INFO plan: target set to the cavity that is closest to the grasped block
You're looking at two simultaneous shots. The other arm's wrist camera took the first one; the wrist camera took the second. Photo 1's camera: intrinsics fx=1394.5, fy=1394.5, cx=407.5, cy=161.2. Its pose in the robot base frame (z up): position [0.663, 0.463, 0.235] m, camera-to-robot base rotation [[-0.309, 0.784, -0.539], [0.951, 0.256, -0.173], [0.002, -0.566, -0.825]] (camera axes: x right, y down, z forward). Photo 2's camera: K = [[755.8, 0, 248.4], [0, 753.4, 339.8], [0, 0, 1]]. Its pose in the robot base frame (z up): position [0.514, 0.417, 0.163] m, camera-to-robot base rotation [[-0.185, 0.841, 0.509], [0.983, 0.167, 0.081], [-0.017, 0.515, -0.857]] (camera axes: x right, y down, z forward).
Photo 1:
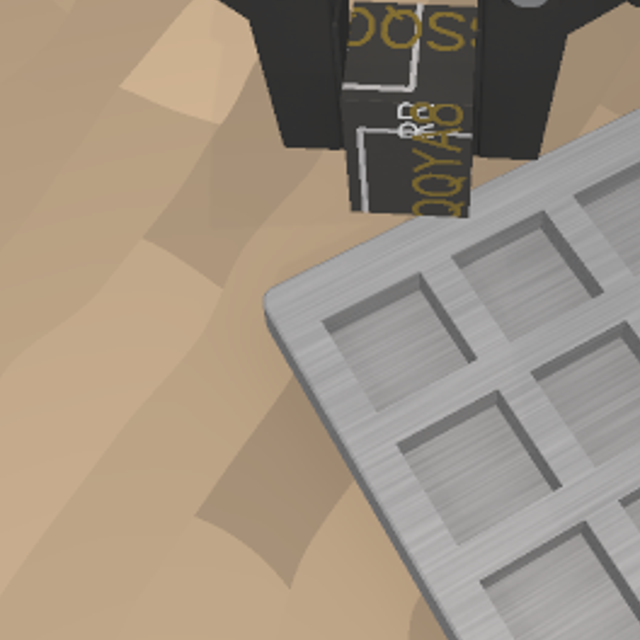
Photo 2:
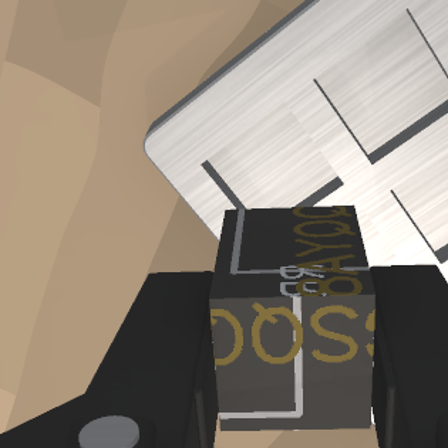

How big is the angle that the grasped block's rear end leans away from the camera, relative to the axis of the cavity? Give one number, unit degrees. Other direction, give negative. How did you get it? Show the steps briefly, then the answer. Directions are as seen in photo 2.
Tip at [290, 266]
20 mm back along its center line: [292, 340]
If it were straight, that would be at [296, 343]
The difference has a component of 2.6 px towards the camera
At about 7.7 px/mm, that's 2.6 / 7.7 = 0.3 mm
Its rear end leans asin(0.3 / 20) = 1° that way, so its tip points away from the camera
Answer: -1
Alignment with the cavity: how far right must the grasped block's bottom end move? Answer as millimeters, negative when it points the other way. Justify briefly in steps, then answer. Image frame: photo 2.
Tip at [290, 266], cavity at [272, 174]
Gap along the axis ≈ 47.5 mm
Pushed straight in, it lands at [283, 157]
Its miss has a component of 11.1 px right
Scale that way ≈ 5.31 px/mm
Offset = 11.1 / 5.31 = 2.1 mm
Answer: -2.1
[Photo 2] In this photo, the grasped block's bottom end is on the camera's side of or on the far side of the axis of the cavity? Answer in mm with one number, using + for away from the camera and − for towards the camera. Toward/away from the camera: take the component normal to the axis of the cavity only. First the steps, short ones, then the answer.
Photo 2: tip at [290, 266], cavity at [272, 174]
Photo 1: tip at [414, 166], cavity at [399, 339]
Let g be the gap along the axis, d the offset away from photo 2's camera, and s the offset to the right in photo 2
s ≈ 2.1 mm
In photo 2 it looks 12.1 mm out along the axis: 0.32 g + 0.95 d - 0.02 s = 12.1
In photo 1 it looks 24.4 mm out along the axis: 0.46 g - 0.89 d - 0.06 s = 24.4
Solving: g = 47.3 mm, d = -3.1 mm
Answer: -3.1
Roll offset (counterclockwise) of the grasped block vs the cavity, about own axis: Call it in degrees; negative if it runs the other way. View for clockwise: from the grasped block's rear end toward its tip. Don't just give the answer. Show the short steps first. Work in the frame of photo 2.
Across its tip, its midline runs from [229, 267] to [353, 264]
Matched to the cavity, that would run from [241, 298] to [342, 231]
So it's rolled about 34° clockwise
Answer: -34
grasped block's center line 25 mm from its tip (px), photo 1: [411, 53]
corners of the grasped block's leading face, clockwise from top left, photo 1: [362, 117], [474, 123], [468, 218], [350, 211]
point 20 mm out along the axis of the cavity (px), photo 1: [398, 281]
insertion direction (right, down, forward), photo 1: [0.00, 0.57, 0.82]
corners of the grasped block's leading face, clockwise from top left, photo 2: [225, 209], [354, 204], [352, 318], [233, 321]
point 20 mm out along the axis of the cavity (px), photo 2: [274, 213]
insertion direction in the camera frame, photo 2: [0.02, -0.51, 0.86]
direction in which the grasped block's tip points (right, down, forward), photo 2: [0.04, -0.50, 0.86]
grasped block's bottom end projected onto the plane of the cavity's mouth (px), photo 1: [412, 323]
